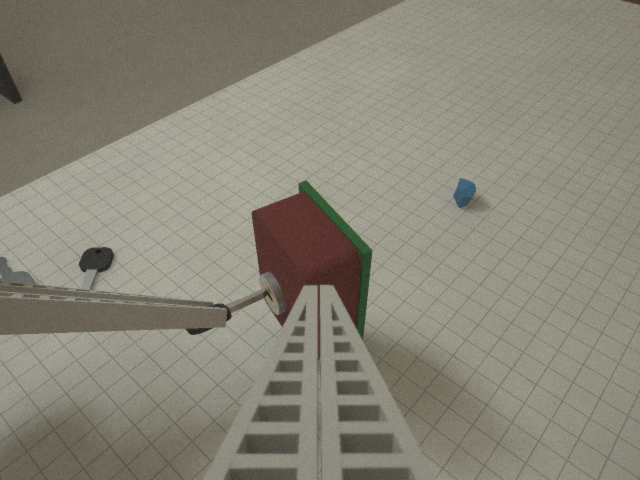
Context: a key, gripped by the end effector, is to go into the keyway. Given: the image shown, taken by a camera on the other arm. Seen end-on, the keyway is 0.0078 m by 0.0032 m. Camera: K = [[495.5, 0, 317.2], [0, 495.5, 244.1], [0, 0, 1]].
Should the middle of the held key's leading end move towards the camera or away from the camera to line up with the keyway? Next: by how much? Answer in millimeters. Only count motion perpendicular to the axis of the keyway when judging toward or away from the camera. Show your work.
Tip at [266, 291], keyway at [268, 295]
Gap along the axis ≈ 0.2 mm
Pushed straight in, it lands at [266, 291]
Its miss has a component of 0.7 px away from the camera
Scale that way ≈ 0.49 px/mm
Offset = 0.7 / 0.49 = 1.4 mm
So: Towards, 1.4 mm
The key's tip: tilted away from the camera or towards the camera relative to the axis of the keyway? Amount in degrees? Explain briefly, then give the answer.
If it were straight, the key would be seen about 77° from end-on
It's seen about 74° from end-on
Its back end leans 77 - 74 = 3° towards the camera, so its tip points away from the camera
So: Away, 3 degrees
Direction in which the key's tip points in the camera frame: [0.84, -0.36, 0.39]
